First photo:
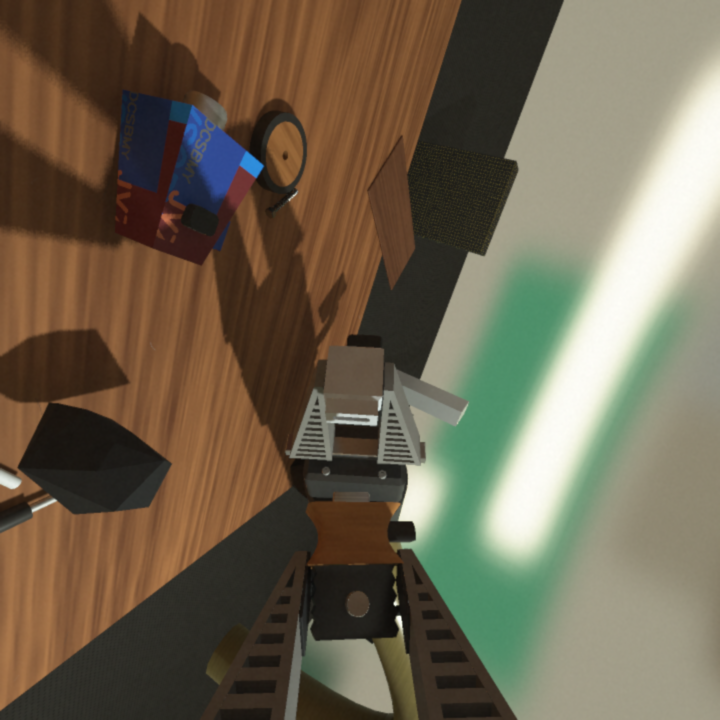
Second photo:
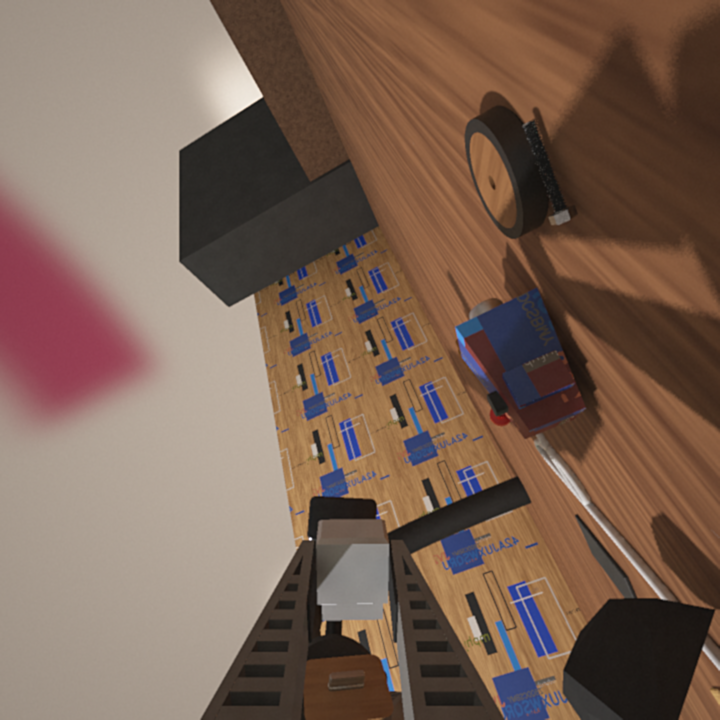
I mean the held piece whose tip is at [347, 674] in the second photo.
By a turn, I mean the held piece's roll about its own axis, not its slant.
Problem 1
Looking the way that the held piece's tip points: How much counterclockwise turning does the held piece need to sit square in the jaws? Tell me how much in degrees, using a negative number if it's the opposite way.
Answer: 9
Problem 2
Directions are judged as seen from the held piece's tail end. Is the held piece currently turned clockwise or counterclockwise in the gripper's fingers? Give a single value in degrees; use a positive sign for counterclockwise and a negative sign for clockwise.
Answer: -9
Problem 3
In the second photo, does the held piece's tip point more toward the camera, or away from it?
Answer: Toward
